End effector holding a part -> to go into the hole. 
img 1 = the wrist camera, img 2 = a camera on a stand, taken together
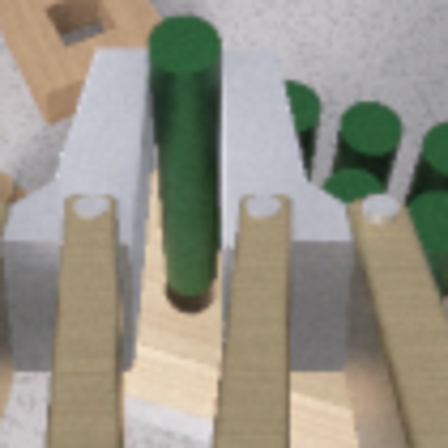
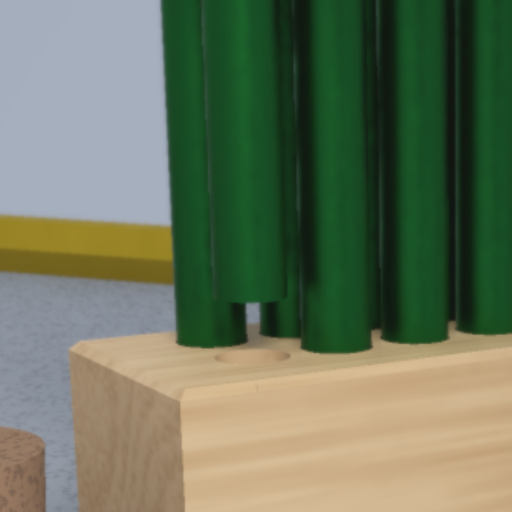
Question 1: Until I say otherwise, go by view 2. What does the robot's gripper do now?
It's lined up and straight, so push it straight in.
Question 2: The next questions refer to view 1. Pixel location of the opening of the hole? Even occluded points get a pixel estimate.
[191, 288]
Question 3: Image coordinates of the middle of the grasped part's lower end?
[191, 269]
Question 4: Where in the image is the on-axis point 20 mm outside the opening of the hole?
[190, 250]
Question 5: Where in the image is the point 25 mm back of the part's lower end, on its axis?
[189, 218]
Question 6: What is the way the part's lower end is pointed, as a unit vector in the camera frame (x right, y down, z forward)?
[0.00, 0.63, 0.78]
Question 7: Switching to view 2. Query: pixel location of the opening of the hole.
[252, 356]
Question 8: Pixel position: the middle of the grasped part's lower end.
[250, 296]
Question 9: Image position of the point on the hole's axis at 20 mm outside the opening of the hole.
[248, 235]
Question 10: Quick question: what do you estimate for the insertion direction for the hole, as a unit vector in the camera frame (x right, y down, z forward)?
[-0.02, 0.97, 0.25]
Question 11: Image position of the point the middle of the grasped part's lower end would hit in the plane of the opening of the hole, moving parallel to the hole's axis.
[252, 356]
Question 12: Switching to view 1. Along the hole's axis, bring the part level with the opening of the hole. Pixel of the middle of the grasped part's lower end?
[191, 288]
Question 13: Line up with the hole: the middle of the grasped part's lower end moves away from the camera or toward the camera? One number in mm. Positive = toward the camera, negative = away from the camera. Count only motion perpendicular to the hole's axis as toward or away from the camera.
0
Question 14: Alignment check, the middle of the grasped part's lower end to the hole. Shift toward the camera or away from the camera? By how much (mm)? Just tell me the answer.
0 mm
